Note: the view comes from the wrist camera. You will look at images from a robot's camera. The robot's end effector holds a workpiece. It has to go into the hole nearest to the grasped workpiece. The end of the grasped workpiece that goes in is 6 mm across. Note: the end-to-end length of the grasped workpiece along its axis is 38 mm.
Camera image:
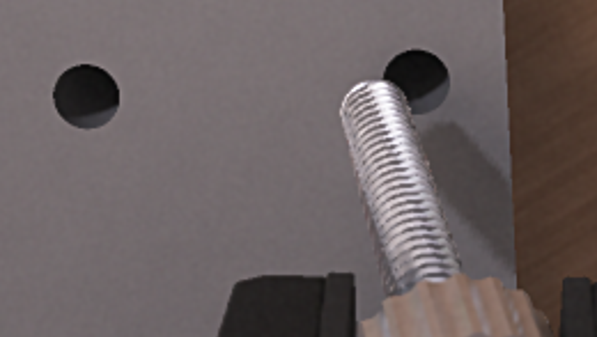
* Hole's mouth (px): (416,82)
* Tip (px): (373,107)
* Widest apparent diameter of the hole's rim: 67 px
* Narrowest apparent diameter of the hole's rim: 65 px
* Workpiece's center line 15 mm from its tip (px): (403,209)
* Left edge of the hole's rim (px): (383,76)
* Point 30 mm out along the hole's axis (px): (401,212)
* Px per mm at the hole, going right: 10.7
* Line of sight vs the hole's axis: 18°
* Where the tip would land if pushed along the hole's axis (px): (378,79)
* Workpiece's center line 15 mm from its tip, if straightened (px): (360,171)

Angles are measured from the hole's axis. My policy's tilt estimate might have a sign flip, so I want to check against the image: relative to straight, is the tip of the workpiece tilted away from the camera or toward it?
The tip is tilted toward the camera.

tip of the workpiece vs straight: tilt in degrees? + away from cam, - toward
-11°

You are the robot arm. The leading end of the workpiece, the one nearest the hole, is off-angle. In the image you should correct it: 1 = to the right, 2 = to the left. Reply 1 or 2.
1
